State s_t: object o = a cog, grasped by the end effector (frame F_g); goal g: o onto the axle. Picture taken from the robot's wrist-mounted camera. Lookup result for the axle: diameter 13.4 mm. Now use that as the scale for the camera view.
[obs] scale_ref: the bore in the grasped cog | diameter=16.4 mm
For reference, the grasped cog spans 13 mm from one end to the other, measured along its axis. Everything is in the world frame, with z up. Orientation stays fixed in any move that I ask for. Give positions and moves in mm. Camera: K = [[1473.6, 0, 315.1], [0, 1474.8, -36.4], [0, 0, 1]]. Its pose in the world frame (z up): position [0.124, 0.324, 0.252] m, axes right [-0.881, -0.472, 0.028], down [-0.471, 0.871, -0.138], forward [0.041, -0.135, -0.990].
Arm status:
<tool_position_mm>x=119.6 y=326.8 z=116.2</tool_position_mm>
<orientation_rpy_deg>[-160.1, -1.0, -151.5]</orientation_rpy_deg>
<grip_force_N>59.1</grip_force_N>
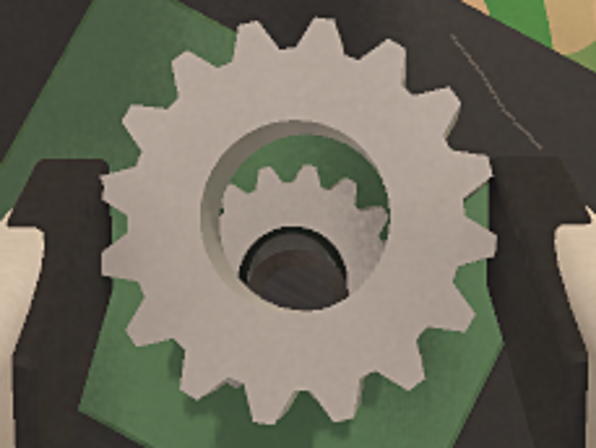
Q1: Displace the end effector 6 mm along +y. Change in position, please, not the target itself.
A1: x=0.0 y=6.0 z=0.0

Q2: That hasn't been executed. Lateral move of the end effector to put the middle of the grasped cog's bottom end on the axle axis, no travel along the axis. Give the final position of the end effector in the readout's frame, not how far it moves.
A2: x=114.3 y=337.1 z=116.2
